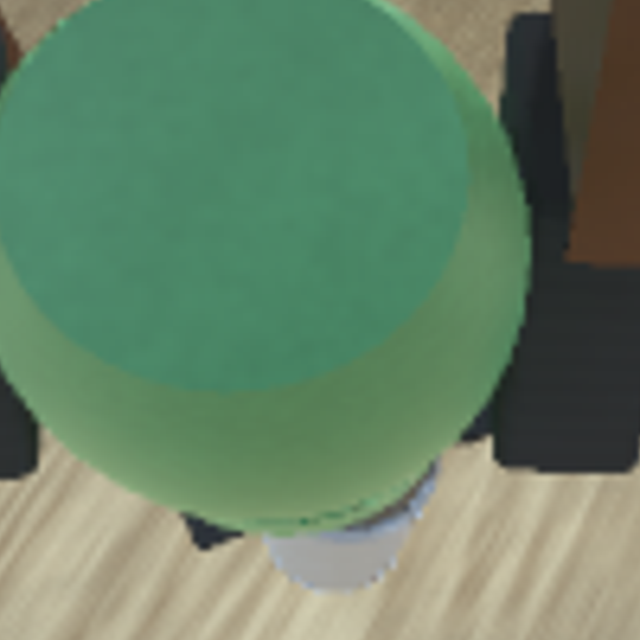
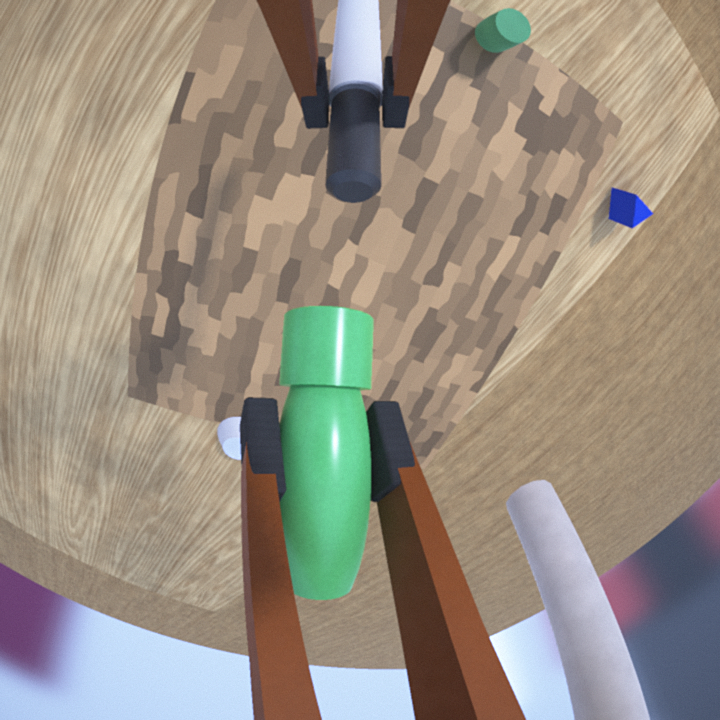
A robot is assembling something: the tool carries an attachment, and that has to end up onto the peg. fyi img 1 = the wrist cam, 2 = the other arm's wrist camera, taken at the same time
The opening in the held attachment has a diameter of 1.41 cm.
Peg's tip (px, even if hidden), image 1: (351,400)
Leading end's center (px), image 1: (283,369)
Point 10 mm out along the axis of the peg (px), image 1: (354,381)
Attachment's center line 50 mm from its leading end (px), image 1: (241,220)
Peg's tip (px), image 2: (353,192)
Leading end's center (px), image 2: (328,317)
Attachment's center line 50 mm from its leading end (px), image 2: (319,548)
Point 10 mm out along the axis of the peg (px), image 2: (352,227)
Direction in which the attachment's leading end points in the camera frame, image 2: [0.04, -0.99, 0.13]
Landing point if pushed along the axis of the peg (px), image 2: (333,193)
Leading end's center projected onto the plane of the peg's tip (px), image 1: (288,431)

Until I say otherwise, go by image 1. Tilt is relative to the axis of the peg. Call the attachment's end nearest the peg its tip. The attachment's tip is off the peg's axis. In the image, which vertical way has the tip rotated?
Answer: Up

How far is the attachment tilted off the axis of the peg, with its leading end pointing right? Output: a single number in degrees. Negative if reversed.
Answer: 0.9

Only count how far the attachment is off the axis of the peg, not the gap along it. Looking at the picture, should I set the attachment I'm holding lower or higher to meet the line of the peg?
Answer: higher

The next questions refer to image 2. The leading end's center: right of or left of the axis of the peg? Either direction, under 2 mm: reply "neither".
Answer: Left
